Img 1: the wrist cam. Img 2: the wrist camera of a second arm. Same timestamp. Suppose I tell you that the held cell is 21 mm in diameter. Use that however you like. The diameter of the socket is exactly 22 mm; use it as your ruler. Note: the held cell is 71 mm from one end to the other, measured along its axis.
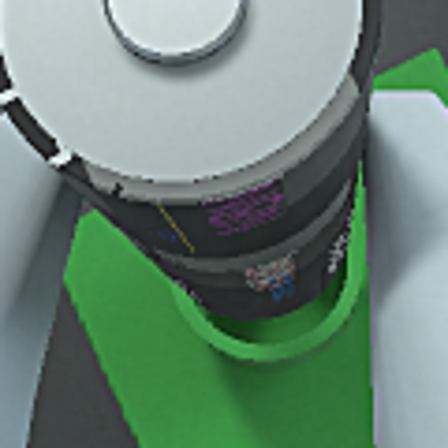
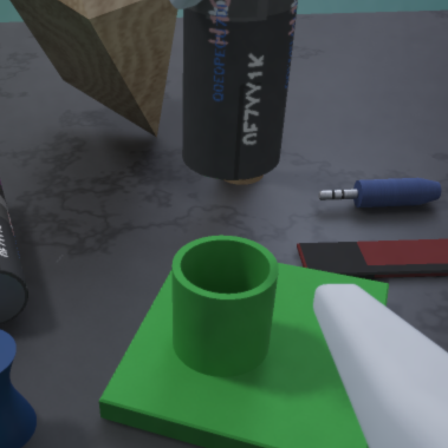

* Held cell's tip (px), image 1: [253, 224]
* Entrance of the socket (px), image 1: [265, 262]
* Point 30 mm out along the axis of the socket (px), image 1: [252, 226]
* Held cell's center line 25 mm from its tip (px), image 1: [237, 177]
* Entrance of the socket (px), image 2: [224, 265]
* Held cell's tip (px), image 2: [230, 157]
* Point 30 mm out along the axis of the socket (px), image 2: [231, 155]
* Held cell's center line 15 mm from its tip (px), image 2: [234, 91]
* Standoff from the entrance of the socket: 29.5 mm
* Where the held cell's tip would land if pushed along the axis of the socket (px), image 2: [224, 264]
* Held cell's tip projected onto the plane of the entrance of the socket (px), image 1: [265, 260]
